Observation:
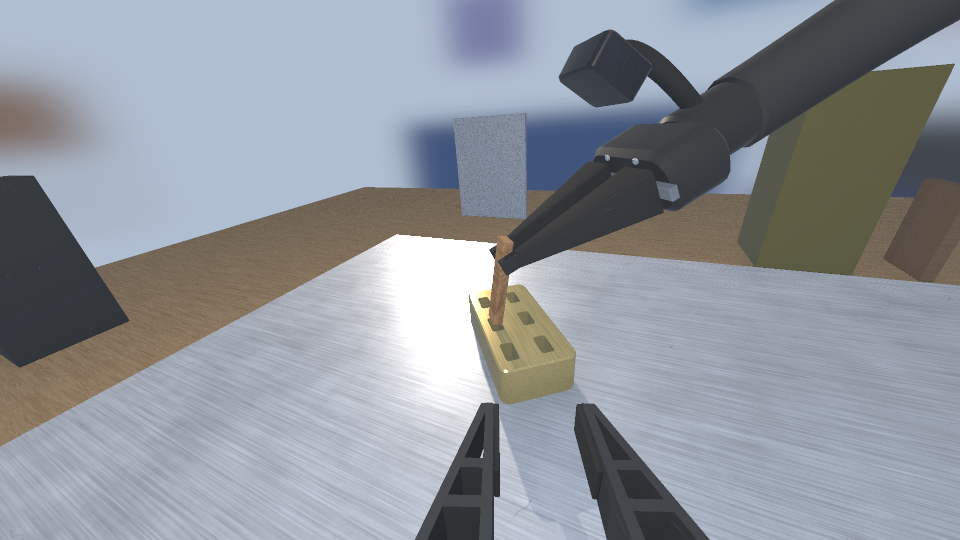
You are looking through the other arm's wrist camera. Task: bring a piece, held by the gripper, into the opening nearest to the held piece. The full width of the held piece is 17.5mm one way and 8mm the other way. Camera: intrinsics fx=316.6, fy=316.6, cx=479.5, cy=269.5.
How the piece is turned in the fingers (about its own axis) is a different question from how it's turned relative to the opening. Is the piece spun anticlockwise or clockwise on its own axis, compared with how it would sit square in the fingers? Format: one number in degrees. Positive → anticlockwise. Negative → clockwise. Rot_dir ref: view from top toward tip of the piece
0
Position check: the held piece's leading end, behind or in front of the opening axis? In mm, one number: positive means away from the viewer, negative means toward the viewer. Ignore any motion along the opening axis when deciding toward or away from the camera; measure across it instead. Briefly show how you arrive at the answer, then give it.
Tip at (495, 319), opening at (495, 323)
Gap along the axis ≈ 0.9 mm
Pushed straight in, it lands at (495, 320)
Its miss has a component of 3.4 px away from the viewer
Scale that way ≈ 0.68 px/mm
Offset = 3.4 / 0.68 = 5.0 mm
Final answer: +5.0
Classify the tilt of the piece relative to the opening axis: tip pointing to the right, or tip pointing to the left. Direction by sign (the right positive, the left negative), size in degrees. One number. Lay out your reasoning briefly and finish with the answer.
Tip at (495, 319)
50 mm back along its center line: (502, 265)
If it were straight, that would be at (492, 267)
The difference has a component of 10.1 px to the right
At about 1.26 px/mm, that's 10.1 / 1.26 = 8.0 mm
Its top leans asin(8.0 / 50) = 9° that way, so its tip points to the left
Final answer: -9
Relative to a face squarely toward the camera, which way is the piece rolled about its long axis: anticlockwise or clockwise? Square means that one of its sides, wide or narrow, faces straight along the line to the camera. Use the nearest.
anticlockwise
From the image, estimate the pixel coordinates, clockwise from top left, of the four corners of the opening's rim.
(486, 318), (498, 316), (504, 329), (492, 331)
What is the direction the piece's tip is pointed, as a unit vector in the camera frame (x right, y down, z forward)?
[-0.09, 0.92, 0.38]
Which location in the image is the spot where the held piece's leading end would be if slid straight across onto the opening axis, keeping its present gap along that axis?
(495, 323)
